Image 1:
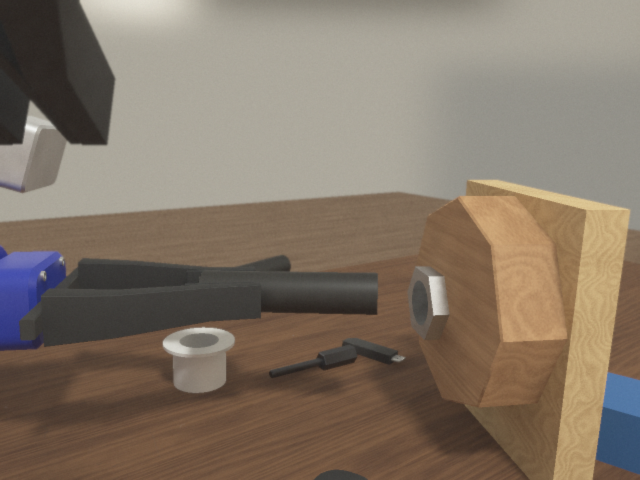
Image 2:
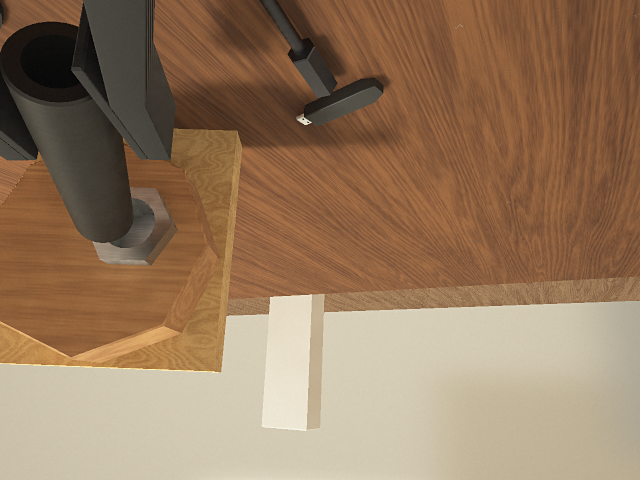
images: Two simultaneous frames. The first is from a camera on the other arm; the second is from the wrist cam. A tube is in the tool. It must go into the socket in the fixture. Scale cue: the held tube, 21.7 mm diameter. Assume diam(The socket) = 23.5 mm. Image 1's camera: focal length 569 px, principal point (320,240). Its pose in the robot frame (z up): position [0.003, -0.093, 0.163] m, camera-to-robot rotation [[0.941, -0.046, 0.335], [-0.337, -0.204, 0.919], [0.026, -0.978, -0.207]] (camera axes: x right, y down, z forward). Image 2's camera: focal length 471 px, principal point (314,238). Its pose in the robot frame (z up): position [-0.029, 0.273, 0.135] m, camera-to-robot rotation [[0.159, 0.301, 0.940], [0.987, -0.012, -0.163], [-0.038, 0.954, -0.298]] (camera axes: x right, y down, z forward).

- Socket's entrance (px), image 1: (419,302)
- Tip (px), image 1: (377,293)
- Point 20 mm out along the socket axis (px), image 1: (383,304)
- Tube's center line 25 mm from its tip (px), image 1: (329,292)
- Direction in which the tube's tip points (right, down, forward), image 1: [0.99, 0.01, -0.11]
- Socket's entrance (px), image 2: (128,222)
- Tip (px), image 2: (104,216)
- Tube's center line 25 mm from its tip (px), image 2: (96,190)
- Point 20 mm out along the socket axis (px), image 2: (109,206)
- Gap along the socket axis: 23 mm
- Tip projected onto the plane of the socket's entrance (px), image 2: (126,234)
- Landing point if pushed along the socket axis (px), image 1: (420,292)
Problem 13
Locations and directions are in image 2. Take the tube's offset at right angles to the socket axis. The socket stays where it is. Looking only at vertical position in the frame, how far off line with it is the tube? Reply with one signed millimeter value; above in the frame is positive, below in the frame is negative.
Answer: -6 mm
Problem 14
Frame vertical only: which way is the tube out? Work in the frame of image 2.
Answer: Toward the bottom
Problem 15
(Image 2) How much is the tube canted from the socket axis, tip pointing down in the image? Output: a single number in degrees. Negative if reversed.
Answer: 1.8
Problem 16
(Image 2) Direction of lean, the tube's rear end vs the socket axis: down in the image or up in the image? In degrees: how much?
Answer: 1.8 degrees up
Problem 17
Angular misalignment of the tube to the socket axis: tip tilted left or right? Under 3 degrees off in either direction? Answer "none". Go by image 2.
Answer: Left
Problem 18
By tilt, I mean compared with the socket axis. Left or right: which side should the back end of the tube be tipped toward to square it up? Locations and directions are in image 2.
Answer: Left
